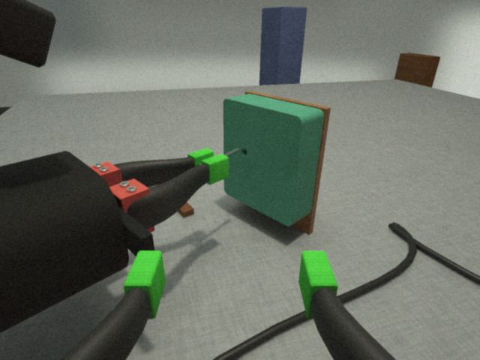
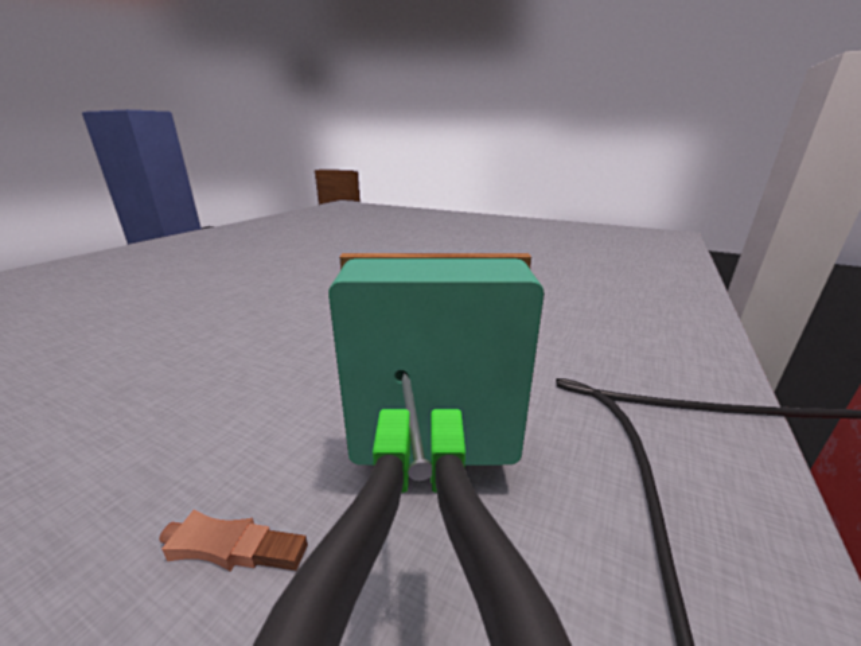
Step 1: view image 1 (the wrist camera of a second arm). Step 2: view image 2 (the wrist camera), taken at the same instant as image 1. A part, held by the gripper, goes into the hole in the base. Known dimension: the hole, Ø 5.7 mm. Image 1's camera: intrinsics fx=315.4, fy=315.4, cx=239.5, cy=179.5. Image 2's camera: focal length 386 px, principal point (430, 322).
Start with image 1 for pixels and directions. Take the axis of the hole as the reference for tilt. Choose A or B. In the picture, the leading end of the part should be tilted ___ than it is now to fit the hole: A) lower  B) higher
A

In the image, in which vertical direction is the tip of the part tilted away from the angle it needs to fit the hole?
Up

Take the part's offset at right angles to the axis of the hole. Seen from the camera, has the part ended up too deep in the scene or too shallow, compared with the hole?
Too shallow

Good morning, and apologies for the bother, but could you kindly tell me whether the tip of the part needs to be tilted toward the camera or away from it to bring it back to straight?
Toward

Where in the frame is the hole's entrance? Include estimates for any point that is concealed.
(244, 152)

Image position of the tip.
(240, 148)

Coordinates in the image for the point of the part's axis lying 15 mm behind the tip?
(229, 154)

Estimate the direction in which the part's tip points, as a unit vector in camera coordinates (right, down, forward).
[0.59, -0.37, 0.72]

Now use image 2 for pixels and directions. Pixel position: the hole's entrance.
(401, 376)

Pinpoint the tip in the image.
(404, 374)

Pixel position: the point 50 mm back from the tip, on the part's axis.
(421, 470)

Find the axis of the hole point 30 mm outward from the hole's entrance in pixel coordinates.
(395, 423)

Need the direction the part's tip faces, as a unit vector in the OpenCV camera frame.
[-0.15, -0.45, 0.88]

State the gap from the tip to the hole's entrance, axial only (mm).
6.8 mm

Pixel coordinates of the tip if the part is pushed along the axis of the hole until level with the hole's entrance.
(405, 365)

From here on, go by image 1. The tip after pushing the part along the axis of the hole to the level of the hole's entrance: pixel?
(245, 146)
